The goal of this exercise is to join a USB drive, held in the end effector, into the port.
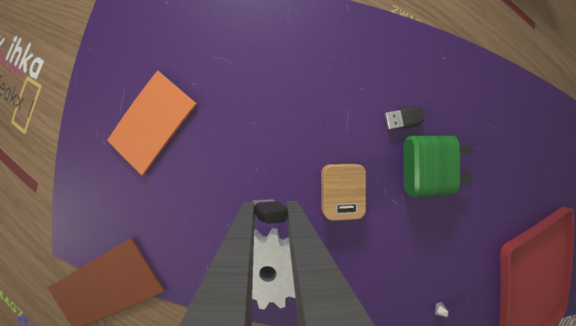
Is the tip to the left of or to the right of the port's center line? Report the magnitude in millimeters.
Left, 54 mm
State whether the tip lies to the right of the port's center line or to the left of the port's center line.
Left
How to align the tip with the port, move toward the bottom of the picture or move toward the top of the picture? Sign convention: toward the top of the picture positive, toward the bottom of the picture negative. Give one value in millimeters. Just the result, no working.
-8
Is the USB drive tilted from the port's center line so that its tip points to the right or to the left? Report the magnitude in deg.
Left, 15.9 degrees
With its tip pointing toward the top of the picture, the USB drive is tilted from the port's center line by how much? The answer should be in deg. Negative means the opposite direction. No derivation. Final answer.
3.5
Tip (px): [262, 203]
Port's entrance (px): [346, 208]
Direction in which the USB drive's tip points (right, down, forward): [-0.29, -0.09, 0.95]
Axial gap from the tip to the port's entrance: 25 mm
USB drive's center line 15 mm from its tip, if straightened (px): [260, 208]
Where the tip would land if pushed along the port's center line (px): [265, 197]
